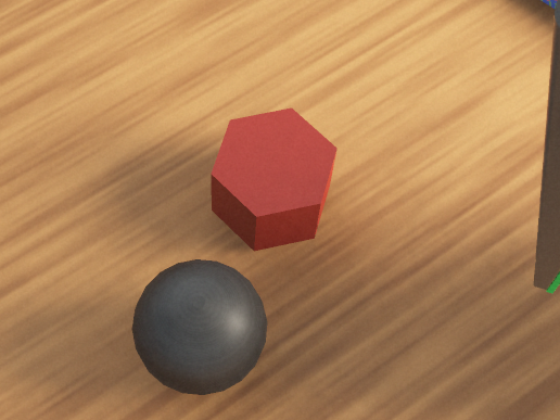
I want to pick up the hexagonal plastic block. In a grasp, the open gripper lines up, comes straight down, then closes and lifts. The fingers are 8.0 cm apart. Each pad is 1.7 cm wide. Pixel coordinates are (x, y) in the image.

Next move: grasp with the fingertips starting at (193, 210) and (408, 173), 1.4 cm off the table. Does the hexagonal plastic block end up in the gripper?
Yes
